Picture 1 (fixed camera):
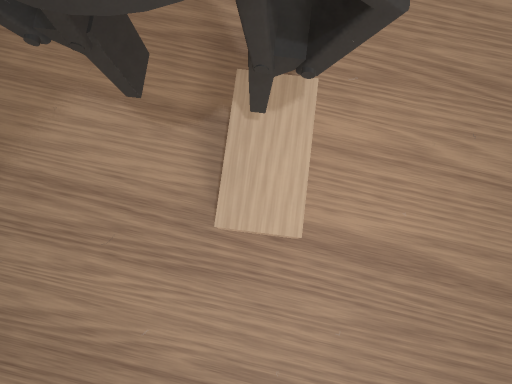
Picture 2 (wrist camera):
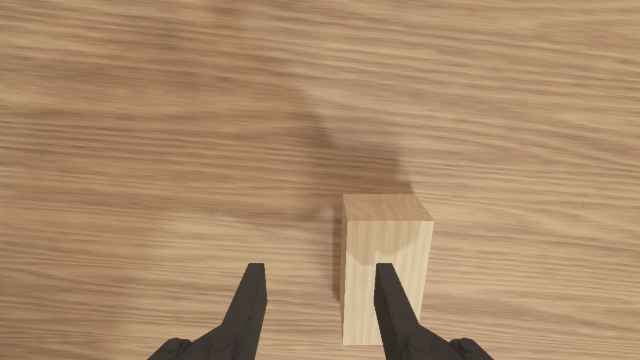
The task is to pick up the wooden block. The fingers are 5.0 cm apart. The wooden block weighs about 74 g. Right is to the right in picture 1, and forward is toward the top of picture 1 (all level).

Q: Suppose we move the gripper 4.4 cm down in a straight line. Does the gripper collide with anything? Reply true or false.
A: true
